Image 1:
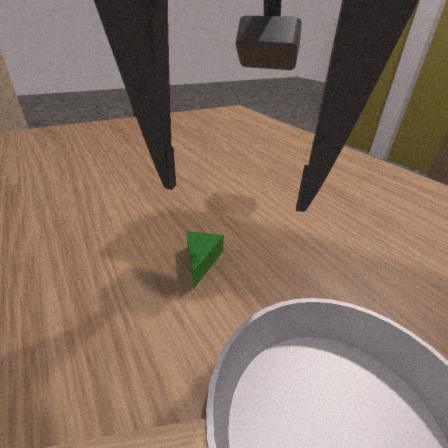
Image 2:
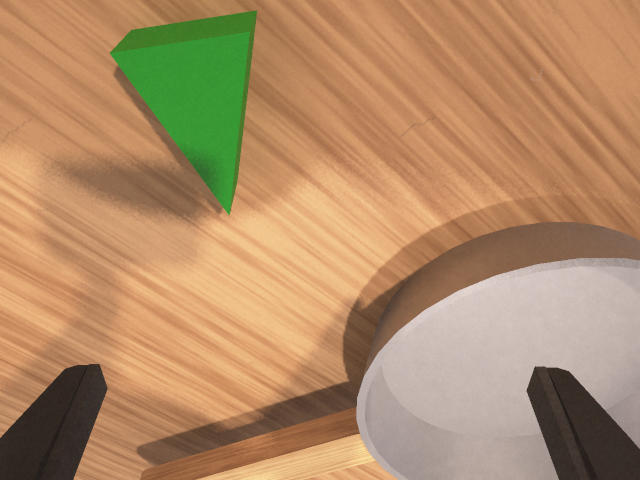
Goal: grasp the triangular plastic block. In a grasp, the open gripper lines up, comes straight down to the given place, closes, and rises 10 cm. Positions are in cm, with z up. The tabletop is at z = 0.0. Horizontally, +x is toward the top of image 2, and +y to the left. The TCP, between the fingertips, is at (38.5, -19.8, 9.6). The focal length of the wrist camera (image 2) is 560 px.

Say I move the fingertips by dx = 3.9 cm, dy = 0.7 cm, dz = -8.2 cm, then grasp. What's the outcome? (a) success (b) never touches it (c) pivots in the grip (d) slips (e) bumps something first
e

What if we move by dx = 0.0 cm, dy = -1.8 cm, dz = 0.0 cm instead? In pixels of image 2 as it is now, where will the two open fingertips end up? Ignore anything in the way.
(190, 375) and (615, 377)

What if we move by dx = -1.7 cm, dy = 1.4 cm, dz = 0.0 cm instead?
(61, 425) and (452, 426)
